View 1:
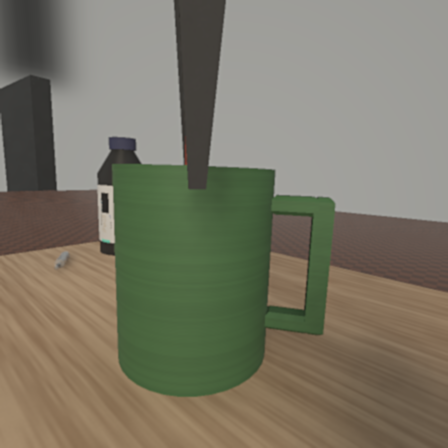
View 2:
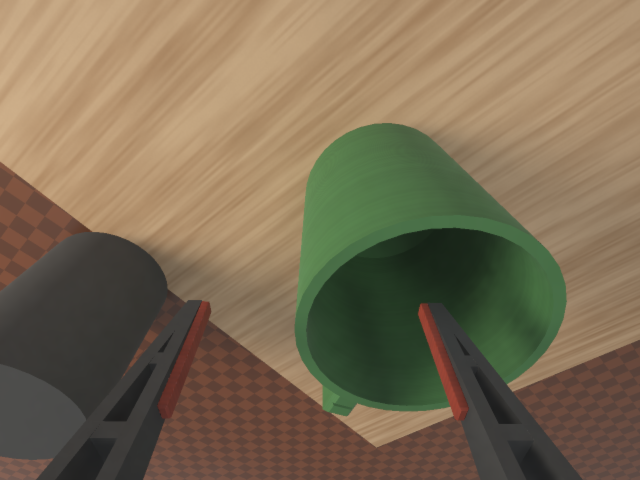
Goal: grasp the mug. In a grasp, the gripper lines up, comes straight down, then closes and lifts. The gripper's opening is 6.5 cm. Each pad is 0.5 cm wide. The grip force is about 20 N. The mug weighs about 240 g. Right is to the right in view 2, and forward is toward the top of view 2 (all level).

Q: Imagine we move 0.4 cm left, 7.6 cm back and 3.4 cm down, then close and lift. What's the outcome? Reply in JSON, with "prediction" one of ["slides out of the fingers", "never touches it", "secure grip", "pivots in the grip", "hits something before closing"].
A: {"prediction": "never touches it"}

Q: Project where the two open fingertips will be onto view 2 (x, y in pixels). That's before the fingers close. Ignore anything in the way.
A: (245, 374) and (373, 375)

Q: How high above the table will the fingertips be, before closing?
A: 5.6 cm
